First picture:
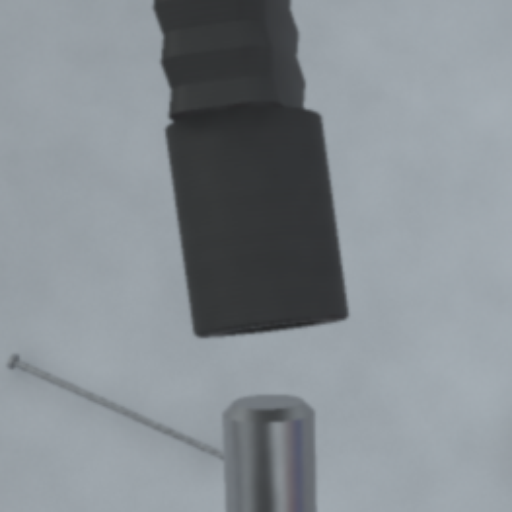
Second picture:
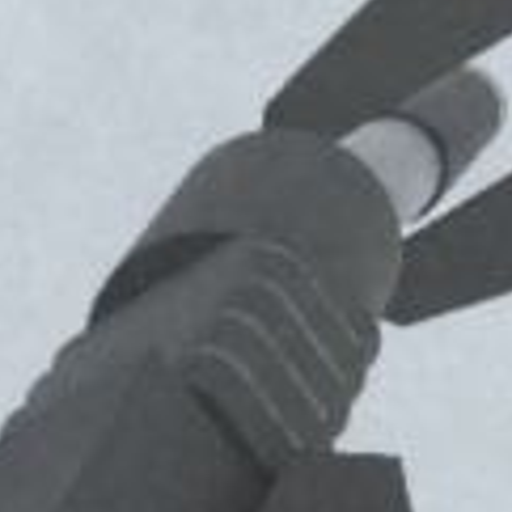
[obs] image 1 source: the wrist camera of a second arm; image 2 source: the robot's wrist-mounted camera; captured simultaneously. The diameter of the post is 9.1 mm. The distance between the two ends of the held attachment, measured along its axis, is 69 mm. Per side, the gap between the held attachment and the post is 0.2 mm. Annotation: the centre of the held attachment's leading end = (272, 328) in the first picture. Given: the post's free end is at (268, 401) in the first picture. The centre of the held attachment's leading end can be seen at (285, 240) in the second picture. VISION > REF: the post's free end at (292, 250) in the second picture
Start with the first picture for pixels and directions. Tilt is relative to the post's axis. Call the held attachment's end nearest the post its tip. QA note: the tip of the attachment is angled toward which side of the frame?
Right

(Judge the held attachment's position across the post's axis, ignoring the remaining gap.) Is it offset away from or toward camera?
Toward

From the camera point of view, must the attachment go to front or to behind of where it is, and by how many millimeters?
To behind, 1 mm

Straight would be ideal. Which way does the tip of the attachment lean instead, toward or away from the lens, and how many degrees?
Toward the lens, 12°

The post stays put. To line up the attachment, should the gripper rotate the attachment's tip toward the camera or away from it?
Rotate the tip 12° away from the camera.

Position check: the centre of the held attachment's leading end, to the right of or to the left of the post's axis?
right
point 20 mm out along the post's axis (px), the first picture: (262, 199)
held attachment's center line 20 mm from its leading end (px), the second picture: (214, 357)
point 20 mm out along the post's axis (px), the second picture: (246, 288)
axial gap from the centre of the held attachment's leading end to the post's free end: 8 mm
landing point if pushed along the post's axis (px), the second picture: (301, 227)
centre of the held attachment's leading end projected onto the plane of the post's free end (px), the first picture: (274, 404)

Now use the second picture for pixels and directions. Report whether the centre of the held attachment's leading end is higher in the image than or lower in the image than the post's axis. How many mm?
higher, 1 mm

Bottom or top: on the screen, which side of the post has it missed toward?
top
